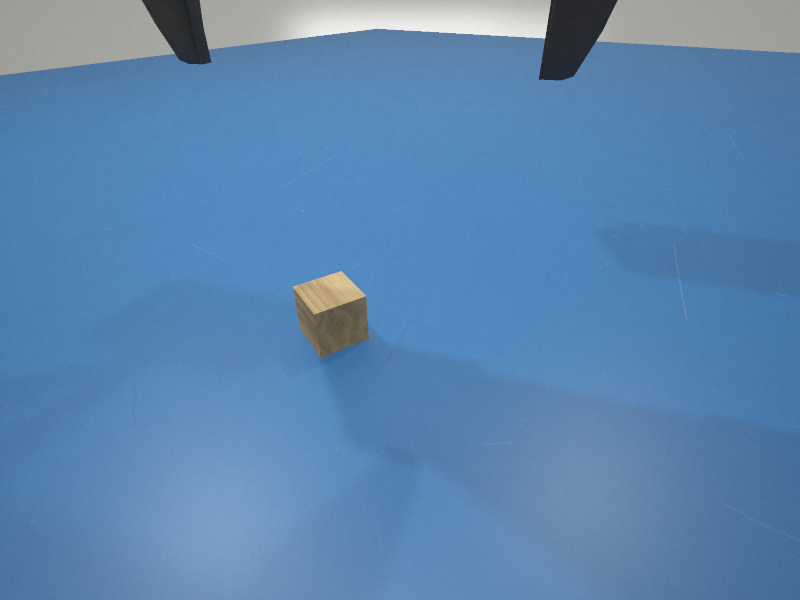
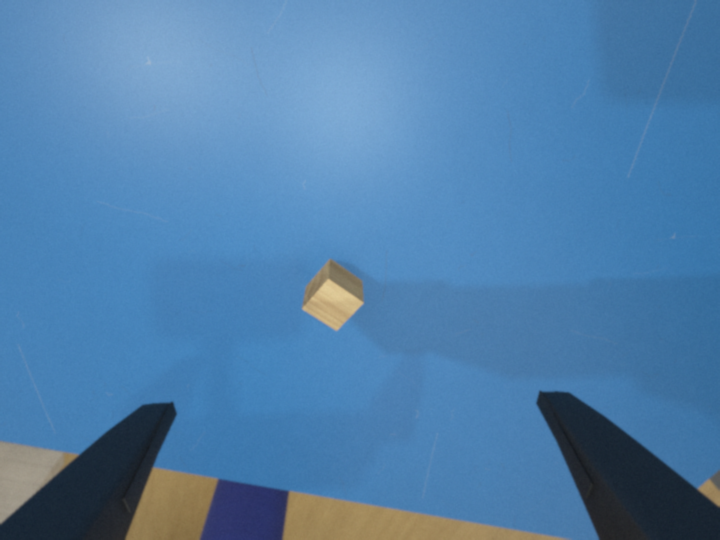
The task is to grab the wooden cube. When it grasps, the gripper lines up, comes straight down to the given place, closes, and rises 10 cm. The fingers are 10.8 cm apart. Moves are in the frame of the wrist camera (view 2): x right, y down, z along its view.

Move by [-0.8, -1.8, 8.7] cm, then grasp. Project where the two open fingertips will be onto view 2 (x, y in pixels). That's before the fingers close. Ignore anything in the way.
[238, 314] and [448, 308]

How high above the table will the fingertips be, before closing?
1.0 cm

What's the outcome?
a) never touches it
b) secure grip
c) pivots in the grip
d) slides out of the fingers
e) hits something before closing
d
